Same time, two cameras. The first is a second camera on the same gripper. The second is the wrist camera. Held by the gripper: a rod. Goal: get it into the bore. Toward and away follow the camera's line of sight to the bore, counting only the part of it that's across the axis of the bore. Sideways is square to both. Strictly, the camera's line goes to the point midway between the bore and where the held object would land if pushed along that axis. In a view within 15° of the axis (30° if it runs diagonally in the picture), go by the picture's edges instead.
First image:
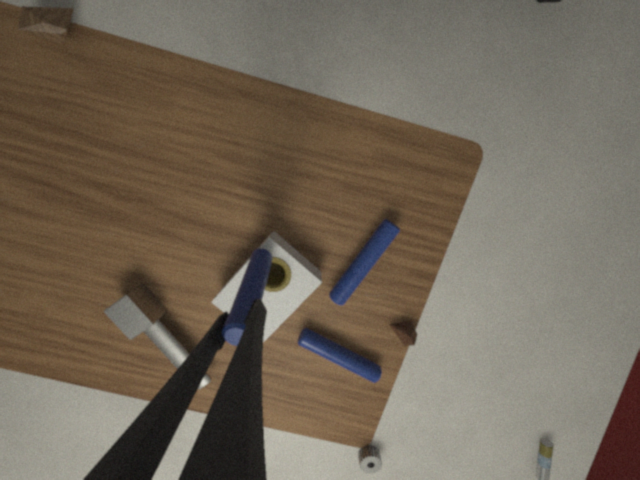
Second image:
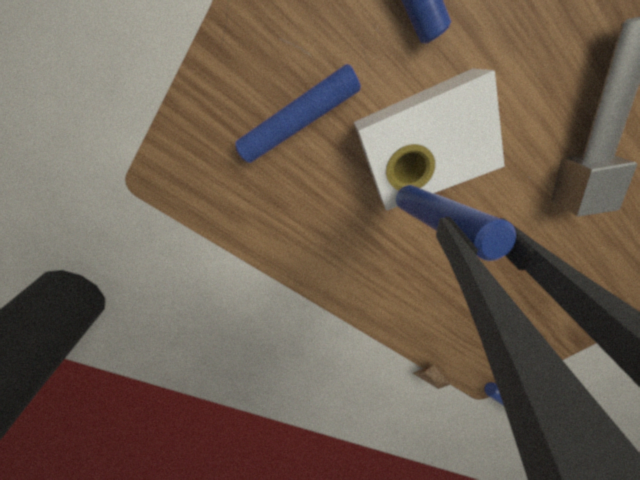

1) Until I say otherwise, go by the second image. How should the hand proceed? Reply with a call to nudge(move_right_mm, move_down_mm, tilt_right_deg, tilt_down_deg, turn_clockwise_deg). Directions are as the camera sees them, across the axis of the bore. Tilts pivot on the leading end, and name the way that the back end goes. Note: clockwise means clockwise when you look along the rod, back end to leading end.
nudge(-0.3, -16.8, -6, 12, 0)
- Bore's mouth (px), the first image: [272, 275]
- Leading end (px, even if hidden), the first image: [262, 256]
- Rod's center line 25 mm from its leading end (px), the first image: [256, 275]
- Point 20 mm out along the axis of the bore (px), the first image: [269, 285]
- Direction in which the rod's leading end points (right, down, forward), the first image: [0.01, -0.46, 0.89]
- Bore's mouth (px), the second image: [410, 169]
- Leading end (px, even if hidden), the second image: [407, 197]
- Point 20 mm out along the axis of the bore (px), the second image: [421, 182]
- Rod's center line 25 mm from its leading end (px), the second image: [426, 207]
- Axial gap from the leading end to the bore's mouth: 0.0016 m
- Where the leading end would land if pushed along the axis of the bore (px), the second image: [406, 196]
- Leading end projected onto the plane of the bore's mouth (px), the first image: [262, 255]
